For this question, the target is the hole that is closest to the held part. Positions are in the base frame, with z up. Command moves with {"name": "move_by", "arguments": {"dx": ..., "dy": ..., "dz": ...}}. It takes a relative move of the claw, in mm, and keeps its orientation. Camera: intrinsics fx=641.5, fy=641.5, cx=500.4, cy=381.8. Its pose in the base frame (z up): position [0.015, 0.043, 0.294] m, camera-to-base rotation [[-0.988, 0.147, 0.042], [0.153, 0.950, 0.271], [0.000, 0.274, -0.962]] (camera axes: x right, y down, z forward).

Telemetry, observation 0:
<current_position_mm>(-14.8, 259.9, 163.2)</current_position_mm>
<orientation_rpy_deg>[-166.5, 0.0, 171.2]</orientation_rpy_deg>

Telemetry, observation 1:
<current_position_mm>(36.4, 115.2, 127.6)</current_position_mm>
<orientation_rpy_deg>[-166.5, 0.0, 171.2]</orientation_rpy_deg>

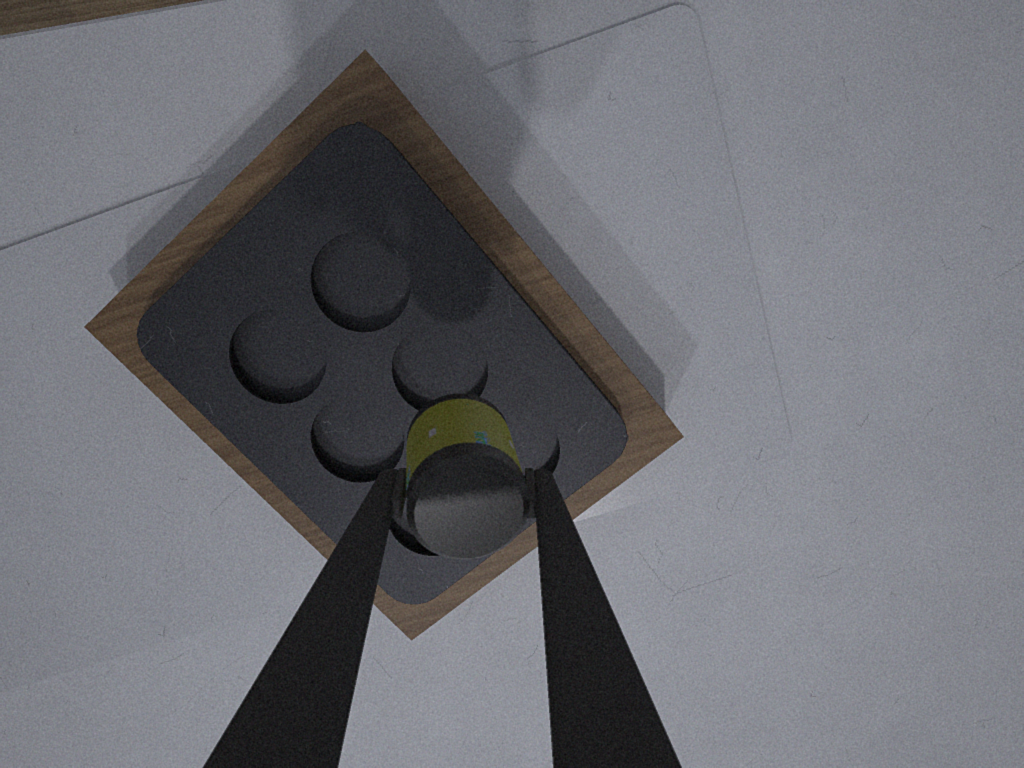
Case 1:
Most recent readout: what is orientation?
[-166.5, 0.0, 171.2]

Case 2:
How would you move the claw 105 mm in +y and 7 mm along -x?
{"name": "move_by", "arguments": {"dx": -7.0, "dy": 105.0, "dz": 0.0}}

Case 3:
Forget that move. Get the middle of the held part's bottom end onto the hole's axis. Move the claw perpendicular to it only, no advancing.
{"name": "move_by", "arguments": {"dx": 10.7, "dy": -5.7, "dz": 0.0}}

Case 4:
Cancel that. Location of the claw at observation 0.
(-14.8, 259.9, 163.2)
